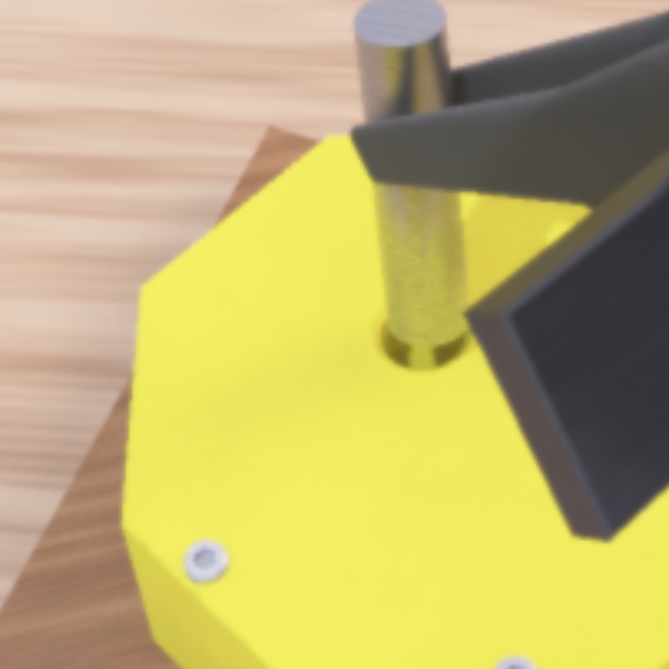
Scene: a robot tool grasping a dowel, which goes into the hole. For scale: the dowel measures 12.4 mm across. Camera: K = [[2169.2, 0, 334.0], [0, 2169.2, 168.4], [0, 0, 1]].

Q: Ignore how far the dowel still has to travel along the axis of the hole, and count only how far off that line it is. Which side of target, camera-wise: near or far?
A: Near.

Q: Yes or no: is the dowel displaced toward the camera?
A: Yes

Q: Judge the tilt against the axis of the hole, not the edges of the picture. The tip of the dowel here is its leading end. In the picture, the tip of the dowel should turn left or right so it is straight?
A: left

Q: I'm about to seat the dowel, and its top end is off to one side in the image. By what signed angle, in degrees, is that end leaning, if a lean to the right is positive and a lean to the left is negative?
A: -3°

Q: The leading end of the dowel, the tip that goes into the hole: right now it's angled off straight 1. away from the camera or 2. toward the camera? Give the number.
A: 2

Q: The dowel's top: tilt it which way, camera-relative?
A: Toward the camera.

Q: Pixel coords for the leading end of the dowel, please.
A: [428, 317]

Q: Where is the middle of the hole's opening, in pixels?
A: [421, 330]

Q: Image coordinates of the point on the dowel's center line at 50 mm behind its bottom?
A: [401, 41]

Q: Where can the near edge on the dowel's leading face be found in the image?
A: [429, 346]

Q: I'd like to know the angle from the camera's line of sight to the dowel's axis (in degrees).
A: 47°

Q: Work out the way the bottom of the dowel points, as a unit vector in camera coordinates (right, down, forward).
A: [0.10, 0.78, 0.62]

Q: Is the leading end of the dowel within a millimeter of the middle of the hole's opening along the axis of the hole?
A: no

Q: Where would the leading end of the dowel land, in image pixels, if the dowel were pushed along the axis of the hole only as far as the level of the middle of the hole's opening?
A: [429, 336]
